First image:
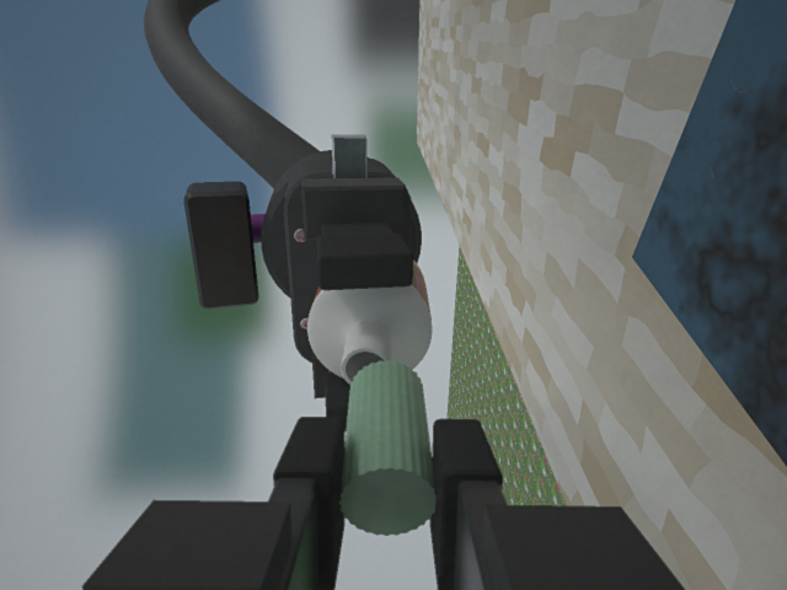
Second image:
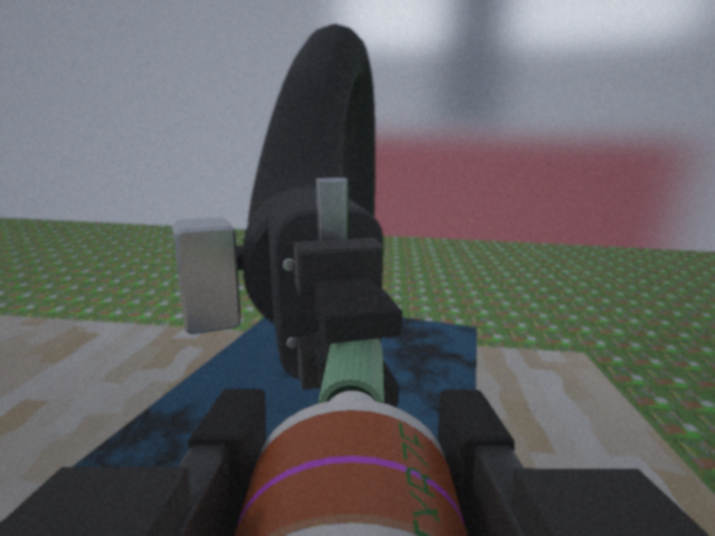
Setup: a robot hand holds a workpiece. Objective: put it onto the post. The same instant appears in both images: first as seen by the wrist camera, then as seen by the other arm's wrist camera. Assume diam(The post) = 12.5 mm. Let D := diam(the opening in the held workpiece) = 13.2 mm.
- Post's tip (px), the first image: (366, 369)
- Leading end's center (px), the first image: (386, 390)
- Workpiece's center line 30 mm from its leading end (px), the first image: (388, 500)
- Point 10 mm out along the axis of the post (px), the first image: (363, 393)
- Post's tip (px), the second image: (352, 413)
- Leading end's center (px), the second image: (350, 408)
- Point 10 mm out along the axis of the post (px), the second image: (352, 388)
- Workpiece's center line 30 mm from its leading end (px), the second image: (356, 351)
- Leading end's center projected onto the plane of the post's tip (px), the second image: (350, 432)
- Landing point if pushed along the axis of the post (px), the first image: (387, 368)
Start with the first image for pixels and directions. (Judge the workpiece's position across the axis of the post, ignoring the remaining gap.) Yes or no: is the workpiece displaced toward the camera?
Yes
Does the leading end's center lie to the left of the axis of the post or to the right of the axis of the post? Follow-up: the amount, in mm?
Right, 5.2 mm
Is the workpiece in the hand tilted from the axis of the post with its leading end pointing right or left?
Left
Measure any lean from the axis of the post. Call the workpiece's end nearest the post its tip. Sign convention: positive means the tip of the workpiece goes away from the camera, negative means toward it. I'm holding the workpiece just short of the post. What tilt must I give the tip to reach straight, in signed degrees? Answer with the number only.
3
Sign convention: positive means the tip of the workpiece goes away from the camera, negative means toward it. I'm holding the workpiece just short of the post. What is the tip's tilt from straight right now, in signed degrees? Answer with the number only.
-3
